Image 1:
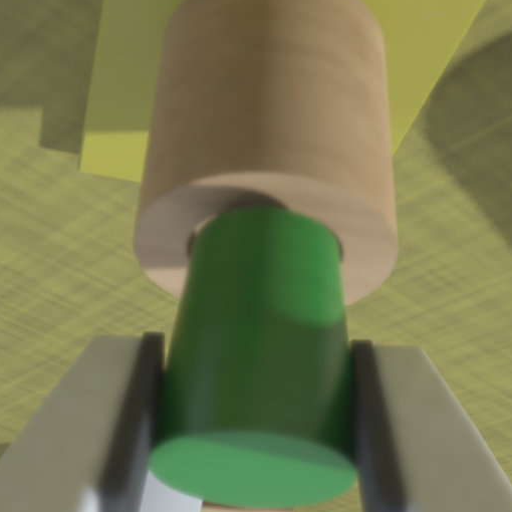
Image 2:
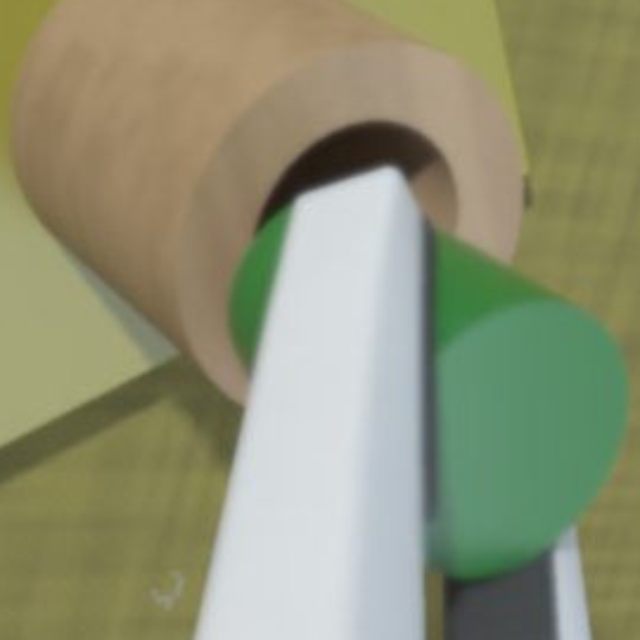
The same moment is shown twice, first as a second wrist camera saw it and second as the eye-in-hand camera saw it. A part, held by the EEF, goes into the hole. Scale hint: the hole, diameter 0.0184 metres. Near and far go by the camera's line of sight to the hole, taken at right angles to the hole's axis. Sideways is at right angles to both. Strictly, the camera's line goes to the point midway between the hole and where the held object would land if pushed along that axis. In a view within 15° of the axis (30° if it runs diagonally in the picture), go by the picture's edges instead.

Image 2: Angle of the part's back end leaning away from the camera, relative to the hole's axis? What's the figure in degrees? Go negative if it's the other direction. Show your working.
If it were straight, the part would be seen about 38° from end-on
It's seen about 39° from end-on
Its back end leans 39 - 38 = 1° further from the camera, so its leading end points nearer to the camera
Answer: 1
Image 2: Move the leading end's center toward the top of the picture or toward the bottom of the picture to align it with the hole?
Up
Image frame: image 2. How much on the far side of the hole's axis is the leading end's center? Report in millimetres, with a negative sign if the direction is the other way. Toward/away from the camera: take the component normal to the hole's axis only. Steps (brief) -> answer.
Image 2: leading end at [322, 290], hole at [357, 234]
Image 1: leading end at [266, 249], hole at [264, 253]
Let g be the gap along the axis, d the offset away from image 2's camera, and s the offset downward in image 2
s ≈ 4.9 mm
In image 2 it looks 0.2 mm out along the axis: 0.62 g + 0.79 d - 0.02 s = 0.2
In image 1 it looks 0.1 mm across the axis (right is positive): -0.94 d - 0.34 s = 0.1
Solving: g = 2.9 mm, d = -1.9 mm
Answer: -1.9
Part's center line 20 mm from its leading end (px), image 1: [254, 424]
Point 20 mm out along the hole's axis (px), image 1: [257, 418]
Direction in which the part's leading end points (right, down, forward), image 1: [0.06, -0.78, 0.63]
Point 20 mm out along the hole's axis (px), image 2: [505, 338]
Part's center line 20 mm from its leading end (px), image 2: [471, 408]
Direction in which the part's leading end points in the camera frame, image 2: [-0.53, -0.24, 0.81]
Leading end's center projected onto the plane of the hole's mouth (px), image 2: [303, 276]
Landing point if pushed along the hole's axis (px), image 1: [266, 228]
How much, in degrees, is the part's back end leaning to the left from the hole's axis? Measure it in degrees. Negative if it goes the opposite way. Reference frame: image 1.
1
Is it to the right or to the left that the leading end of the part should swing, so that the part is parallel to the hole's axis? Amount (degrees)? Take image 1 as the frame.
Left, 1°
